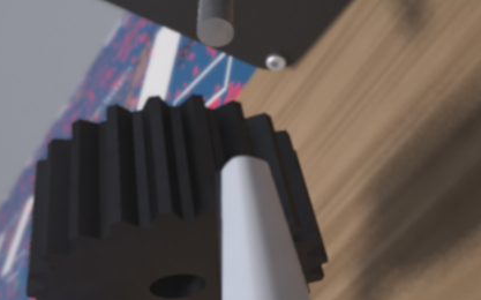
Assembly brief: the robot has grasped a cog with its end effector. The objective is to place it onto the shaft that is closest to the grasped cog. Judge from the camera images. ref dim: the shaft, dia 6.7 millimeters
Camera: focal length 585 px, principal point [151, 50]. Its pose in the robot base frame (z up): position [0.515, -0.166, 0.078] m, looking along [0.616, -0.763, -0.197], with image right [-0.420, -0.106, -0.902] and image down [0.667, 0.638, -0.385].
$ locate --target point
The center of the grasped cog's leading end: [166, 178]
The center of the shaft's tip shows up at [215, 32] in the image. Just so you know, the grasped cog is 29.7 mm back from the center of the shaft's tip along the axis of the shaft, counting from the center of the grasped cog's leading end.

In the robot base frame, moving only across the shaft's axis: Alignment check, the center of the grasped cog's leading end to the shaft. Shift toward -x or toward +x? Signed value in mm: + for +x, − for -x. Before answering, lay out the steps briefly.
Move to the right ≈ 6.2 mm, along [-0.42, 0.00, -0.91]
Move away from the viewer ≈ -5.1 mm, along [0.91, 0.00, -0.42]
x: 6.2 × -0.42 + -5.1 × 0.91 = -7.2 mm
Final answer: -7.2

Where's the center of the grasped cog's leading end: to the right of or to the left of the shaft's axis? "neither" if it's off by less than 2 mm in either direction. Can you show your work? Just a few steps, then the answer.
Leading end at [166, 178], shaft at [215, 32]
Gap along the axis ≈ 29.7 mm
Pushed straight on, it lands at [180, 51]
Its miss has a component of 33.7 px to the left
Scale that way ≈ 5.43 px/mm
Offset = 33.7 / 5.43 = 6.2 mm
Final answer: Left

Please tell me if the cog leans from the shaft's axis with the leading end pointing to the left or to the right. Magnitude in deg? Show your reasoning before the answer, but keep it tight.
Leading end at [166, 178]
10 mm back along its center line: [173, 241]
If it were straight, that would be at [160, 237]
The difference has a component of 13.2 px to the right
At about 7.32 px/mm, that's 13.2 / 7.32 = 1.8 mm
Its tail end leans asin(1.8 / 10) = 10° that way, so its leading end points to the left
Final answer: 10 deg left

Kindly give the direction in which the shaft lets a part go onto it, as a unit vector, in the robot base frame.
[0.00, -1.00, 0.00]

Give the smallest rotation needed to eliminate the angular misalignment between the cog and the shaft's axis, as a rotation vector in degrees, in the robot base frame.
[12, 0, 1]

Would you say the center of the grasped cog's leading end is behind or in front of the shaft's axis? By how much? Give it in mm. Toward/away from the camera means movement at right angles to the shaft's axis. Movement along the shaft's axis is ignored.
5.1 mm behind

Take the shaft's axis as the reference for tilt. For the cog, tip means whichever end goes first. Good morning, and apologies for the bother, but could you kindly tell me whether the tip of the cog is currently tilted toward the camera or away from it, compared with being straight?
Toward

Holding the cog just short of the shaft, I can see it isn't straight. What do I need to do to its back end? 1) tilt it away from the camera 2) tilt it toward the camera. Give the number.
2

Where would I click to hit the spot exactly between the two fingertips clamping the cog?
[158, 244]

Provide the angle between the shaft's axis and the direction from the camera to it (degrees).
38

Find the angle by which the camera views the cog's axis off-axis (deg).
58

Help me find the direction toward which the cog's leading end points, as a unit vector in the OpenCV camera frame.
[-0.08, -0.71, 0.70]

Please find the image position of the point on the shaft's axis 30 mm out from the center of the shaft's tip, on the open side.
[210, 162]

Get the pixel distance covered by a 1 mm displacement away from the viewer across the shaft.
4.4

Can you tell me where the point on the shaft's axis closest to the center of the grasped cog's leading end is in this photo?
[210, 160]
